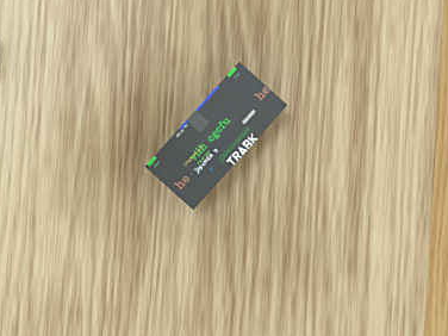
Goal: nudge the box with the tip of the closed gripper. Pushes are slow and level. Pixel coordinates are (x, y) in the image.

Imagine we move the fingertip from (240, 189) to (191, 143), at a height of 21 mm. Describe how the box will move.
It slides, and turns clockwise by about 35° (seen from above).
